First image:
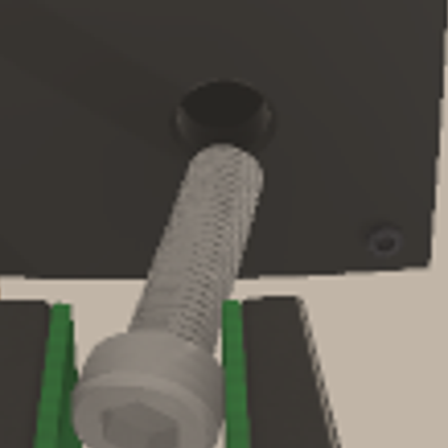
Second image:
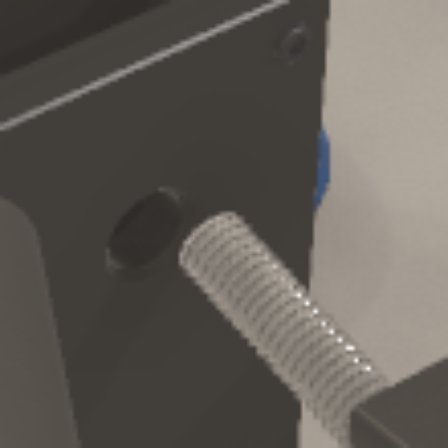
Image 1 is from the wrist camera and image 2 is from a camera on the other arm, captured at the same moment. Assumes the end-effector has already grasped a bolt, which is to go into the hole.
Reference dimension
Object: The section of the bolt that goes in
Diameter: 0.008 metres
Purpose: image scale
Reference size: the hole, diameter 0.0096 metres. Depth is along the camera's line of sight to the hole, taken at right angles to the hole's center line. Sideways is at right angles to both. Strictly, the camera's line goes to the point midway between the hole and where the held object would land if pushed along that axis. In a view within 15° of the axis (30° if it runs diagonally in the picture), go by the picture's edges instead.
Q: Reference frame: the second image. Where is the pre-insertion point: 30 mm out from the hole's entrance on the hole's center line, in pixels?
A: x=344, y=408
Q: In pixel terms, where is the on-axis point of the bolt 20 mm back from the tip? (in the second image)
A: x=333, y=378
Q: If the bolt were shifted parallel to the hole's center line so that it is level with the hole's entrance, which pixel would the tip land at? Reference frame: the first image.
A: x=224, y=154
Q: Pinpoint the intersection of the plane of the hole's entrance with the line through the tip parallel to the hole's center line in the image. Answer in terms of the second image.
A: x=183, y=218
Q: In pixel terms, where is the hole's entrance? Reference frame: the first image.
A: x=223, y=122
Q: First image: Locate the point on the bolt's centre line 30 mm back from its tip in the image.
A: x=165, y=357
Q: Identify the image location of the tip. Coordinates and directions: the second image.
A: x=207, y=239
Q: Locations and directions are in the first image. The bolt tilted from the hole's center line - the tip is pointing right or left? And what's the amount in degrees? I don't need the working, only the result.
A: right, 12°
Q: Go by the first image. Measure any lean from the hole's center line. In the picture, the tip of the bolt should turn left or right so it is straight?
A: left
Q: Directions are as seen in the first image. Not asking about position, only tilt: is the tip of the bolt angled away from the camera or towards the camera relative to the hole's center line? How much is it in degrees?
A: 0°
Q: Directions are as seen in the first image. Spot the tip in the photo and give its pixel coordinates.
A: x=226, y=174
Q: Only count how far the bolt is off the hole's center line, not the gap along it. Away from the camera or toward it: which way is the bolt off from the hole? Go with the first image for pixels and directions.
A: away
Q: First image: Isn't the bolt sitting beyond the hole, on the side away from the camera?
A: Yes
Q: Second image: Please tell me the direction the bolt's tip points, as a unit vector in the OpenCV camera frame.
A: [-0.52, -0.64, 0.57]
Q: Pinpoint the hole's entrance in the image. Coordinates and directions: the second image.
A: x=150, y=235
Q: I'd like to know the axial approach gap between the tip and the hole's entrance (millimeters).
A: 4 mm
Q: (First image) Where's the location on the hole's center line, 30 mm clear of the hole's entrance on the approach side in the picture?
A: x=233, y=295
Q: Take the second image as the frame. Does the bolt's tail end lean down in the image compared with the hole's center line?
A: yes
